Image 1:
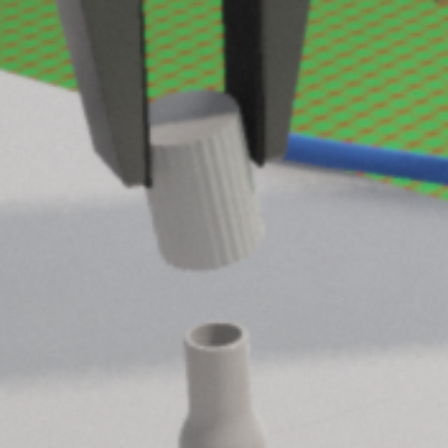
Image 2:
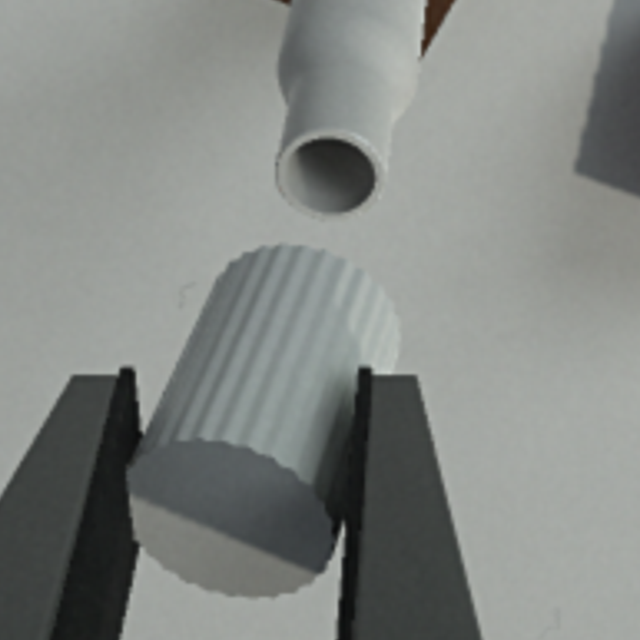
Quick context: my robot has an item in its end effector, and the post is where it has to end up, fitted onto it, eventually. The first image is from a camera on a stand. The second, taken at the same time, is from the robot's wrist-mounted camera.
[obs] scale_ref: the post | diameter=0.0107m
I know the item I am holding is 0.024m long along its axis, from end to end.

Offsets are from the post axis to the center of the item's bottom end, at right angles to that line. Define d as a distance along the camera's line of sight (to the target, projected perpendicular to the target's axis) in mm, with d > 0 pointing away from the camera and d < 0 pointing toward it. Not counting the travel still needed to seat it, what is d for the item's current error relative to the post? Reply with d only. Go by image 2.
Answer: 3

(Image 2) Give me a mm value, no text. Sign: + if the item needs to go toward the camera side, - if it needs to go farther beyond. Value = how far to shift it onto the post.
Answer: 3

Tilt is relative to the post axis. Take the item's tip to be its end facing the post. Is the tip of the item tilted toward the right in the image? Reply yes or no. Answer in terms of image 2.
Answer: yes

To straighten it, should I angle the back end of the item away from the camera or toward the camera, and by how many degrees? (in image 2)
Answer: Toward the camera, 5 degrees

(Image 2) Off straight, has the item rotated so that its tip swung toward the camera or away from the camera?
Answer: Toward the camera

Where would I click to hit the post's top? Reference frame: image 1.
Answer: (215, 334)

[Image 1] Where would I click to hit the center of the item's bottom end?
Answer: (212, 241)

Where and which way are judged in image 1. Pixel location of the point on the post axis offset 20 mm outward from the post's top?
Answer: (208, 225)

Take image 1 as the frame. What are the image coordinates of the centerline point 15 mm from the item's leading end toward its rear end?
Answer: (194, 162)

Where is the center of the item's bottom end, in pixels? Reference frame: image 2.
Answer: (305, 321)

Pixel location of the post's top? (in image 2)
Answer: (330, 176)

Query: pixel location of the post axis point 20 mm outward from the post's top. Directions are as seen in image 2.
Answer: (308, 304)

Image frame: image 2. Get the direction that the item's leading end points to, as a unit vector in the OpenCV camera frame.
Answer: [0.19, -0.53, 0.83]

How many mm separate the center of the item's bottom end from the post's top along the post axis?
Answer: 19 mm

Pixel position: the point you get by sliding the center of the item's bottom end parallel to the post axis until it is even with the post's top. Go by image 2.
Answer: (325, 201)

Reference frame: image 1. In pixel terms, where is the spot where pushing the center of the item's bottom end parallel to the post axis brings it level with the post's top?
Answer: (218, 343)

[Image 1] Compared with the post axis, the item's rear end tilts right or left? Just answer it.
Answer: Left
